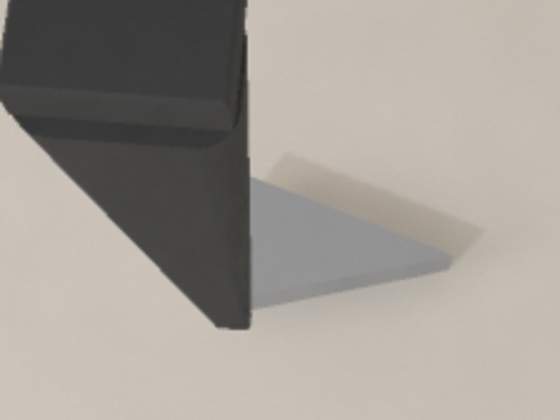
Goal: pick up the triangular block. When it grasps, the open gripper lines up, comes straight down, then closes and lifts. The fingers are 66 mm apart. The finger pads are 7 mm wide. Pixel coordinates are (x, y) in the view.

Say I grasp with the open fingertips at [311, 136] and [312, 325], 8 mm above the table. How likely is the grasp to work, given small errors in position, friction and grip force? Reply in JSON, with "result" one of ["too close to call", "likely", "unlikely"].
{"result": "likely"}
